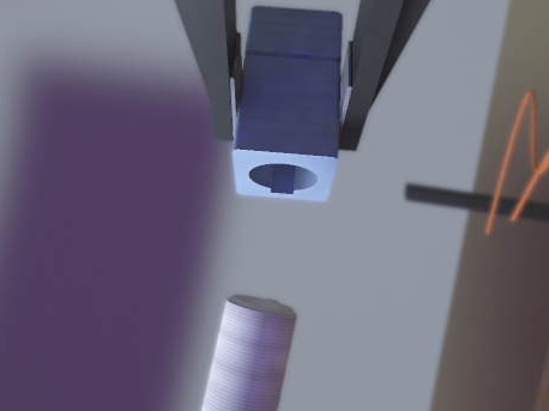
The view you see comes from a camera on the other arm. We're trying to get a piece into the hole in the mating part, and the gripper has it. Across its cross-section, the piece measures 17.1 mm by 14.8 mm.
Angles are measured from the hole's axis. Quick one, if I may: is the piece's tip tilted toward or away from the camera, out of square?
Toward
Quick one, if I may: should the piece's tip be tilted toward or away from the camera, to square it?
Away
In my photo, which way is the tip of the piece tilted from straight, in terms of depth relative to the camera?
Toward the camera
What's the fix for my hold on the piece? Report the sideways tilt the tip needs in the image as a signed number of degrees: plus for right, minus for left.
-8°
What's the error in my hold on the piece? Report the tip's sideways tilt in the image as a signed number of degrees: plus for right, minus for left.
8°
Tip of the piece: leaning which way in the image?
Right
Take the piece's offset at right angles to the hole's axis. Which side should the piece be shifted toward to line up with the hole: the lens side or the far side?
the far side
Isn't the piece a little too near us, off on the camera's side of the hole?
Yes
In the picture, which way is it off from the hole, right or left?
left
